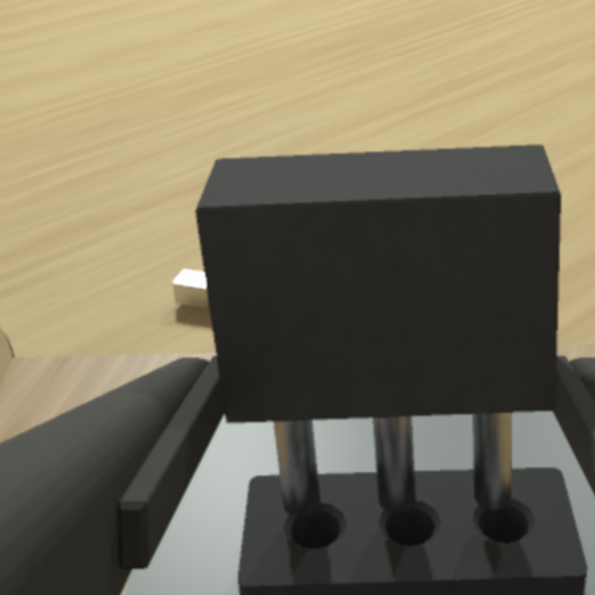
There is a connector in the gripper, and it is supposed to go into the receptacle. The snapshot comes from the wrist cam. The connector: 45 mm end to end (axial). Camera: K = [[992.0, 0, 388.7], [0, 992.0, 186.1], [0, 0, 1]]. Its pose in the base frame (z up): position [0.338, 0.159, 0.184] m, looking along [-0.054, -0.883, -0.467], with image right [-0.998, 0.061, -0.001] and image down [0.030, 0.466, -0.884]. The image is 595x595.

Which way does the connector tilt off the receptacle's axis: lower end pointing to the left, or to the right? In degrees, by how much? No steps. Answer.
Right, 3°

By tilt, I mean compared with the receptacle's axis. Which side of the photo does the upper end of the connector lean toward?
The left.

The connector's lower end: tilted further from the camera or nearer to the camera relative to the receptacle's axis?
Nearer

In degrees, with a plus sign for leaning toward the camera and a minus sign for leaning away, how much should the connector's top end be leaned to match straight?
+3°

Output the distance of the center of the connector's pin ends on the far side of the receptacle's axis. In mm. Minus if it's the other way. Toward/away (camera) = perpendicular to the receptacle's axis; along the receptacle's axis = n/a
0.3

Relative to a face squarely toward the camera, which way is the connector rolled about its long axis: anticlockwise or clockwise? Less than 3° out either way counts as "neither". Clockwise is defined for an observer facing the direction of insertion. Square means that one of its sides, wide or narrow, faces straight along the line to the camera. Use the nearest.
neither

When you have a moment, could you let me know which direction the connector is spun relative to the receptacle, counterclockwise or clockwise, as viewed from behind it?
Clockwise

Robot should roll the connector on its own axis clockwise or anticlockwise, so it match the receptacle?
anticlockwise

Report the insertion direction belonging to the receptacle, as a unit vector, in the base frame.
[0.00, 0.00, -1.00]

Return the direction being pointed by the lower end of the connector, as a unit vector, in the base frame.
[-0.04, 0.05, -1.00]

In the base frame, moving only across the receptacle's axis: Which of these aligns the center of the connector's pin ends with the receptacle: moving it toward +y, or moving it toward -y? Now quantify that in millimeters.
+y, 0.4 mm

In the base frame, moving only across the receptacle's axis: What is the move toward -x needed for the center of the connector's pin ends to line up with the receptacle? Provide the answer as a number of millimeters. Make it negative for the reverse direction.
1.6

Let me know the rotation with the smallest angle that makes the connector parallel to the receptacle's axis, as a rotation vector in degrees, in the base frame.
[-3, -3, 0]

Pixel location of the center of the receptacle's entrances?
(409, 522)

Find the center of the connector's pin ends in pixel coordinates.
(397, 499)

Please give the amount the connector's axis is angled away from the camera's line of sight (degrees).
48°

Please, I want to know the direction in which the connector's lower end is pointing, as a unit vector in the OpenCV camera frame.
[0.05, 0.91, 0.42]

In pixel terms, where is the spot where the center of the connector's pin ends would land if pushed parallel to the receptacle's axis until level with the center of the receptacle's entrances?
(397, 520)
